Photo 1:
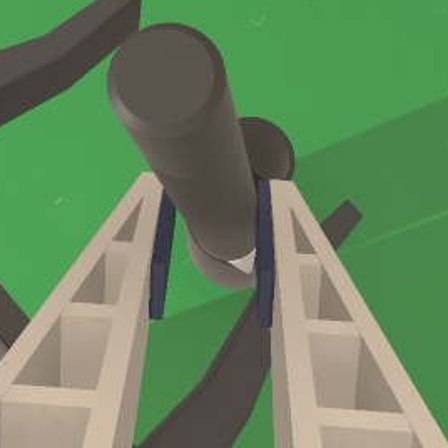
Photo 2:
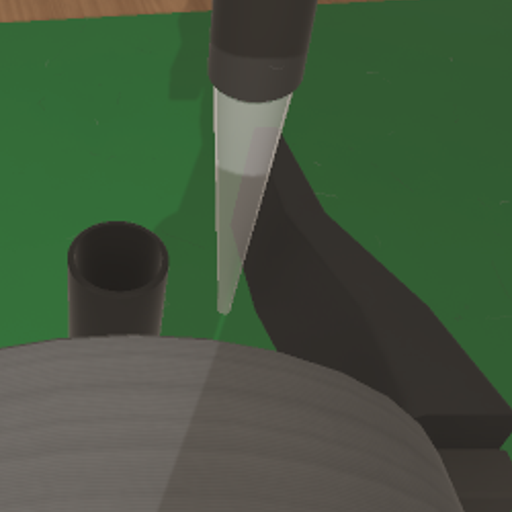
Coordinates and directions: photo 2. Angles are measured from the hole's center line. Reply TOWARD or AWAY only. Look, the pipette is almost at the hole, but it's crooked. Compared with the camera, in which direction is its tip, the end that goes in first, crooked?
AWAY
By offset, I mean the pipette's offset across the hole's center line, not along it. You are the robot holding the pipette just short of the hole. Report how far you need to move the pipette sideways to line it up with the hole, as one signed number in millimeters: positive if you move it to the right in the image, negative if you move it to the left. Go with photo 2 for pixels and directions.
-19.8 mm
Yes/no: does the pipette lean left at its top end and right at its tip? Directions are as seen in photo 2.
yes
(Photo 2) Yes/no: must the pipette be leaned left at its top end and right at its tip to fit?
no
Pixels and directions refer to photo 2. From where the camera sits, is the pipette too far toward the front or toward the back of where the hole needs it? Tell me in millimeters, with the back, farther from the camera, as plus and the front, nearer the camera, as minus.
-13.7 mm
